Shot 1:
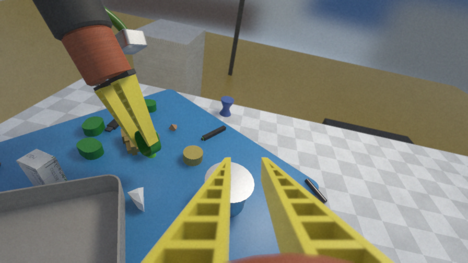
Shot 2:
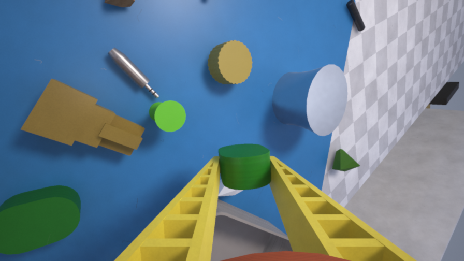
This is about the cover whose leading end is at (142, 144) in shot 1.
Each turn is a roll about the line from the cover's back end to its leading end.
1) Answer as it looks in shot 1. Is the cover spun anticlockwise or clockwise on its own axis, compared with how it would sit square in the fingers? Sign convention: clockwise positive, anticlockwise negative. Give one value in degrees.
+9
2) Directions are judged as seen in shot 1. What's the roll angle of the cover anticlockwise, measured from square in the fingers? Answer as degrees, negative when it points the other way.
-9
